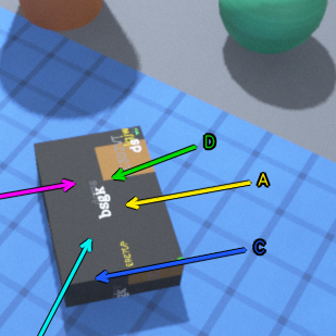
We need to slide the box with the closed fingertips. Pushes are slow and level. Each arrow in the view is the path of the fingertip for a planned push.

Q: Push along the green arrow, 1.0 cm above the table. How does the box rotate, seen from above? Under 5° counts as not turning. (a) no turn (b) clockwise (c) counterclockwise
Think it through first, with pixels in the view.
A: The push goes from (194, 147) to (114, 177).
In the view, it goes mostly left.
The center of mass is at (104, 212).
The push's line passes above the center of mass.
Pushing left, above the center of mass, turns it counterclockwise.
Answer: c
